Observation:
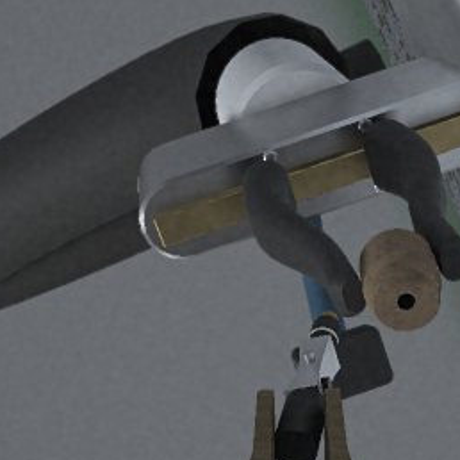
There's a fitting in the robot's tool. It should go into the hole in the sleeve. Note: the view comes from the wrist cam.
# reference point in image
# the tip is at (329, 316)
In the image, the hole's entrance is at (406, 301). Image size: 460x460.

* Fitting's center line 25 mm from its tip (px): (315, 371)
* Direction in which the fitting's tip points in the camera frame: [0.14, -0.47, 0.87]
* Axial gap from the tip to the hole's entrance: 7.9 mm
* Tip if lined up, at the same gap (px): (410, 316)
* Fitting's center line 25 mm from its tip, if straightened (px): (335, 371)
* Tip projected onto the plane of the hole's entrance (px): (328, 301)

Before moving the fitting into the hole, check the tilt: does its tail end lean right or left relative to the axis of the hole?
Left

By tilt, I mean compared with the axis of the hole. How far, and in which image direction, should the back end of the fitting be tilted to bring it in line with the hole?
9° to the right

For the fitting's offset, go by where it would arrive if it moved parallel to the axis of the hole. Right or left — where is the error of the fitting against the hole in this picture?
Left

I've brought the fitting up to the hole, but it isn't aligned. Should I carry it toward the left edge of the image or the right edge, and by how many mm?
The right edge, 18.1 mm

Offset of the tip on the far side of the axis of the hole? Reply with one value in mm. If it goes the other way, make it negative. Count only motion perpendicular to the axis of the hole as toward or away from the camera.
-3.8

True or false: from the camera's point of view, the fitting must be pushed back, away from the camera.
True
